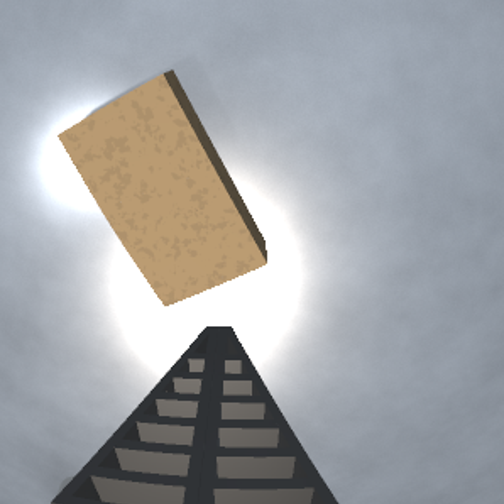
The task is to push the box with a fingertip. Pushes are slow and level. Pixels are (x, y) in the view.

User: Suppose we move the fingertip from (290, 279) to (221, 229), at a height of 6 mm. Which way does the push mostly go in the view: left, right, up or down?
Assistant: left

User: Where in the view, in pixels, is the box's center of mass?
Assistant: (166, 192)

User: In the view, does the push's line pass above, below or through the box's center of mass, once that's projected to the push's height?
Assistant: Through it

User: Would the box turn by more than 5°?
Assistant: No
